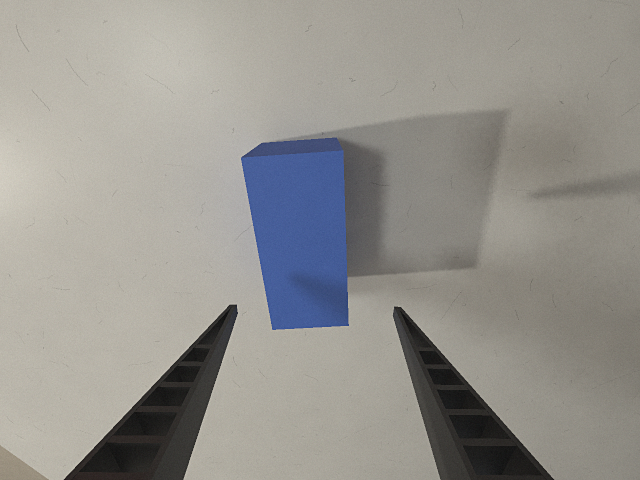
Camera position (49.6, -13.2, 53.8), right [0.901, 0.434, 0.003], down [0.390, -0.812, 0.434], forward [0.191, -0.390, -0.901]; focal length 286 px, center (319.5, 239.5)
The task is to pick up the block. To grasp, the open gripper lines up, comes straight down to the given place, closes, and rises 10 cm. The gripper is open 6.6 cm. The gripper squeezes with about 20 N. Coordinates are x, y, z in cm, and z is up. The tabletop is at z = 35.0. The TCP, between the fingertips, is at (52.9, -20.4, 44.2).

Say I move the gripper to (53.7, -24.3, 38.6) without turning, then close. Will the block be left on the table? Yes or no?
No
